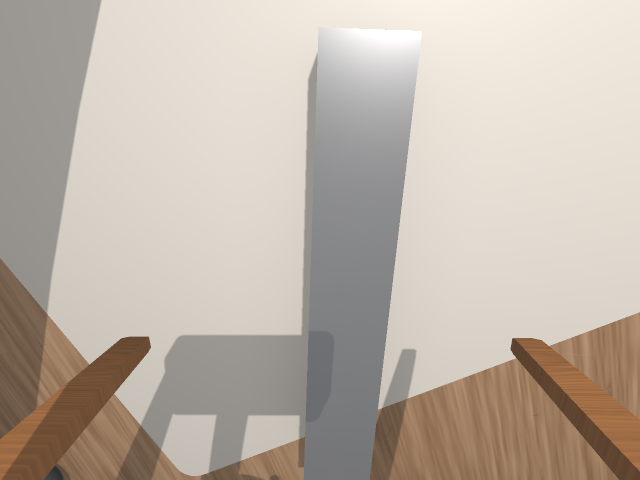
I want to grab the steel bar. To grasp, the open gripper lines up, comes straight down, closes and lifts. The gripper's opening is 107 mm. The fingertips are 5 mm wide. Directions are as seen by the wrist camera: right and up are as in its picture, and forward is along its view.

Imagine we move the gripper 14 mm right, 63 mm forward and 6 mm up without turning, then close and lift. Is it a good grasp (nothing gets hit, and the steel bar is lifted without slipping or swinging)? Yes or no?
Yes

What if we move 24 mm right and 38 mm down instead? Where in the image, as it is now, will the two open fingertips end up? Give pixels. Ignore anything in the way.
[231, 469] and [595, 475]

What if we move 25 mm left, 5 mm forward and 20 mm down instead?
[79, 401] and [422, 404]

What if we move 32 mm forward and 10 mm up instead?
[191, 291] and [463, 291]

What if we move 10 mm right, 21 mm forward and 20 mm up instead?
[206, 268] and [505, 268]

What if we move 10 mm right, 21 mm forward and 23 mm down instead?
[207, 386] and [504, 388]

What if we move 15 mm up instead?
[150, 291] and [511, 291]

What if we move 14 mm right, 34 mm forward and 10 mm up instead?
[229, 290] and [496, 290]

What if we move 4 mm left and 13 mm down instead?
[135, 385] and [496, 388]
